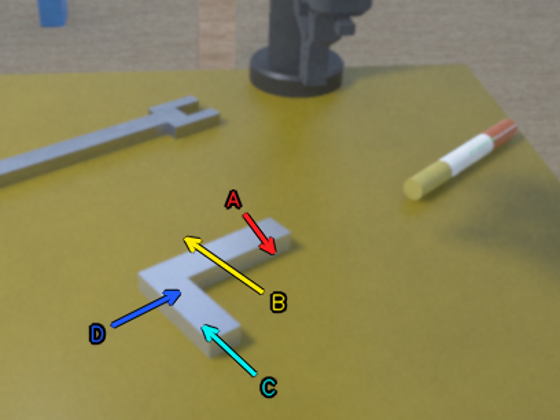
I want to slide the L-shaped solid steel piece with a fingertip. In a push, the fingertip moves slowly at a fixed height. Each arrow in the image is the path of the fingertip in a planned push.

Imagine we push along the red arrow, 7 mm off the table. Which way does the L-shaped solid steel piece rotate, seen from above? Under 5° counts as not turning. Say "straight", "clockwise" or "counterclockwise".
clockwise
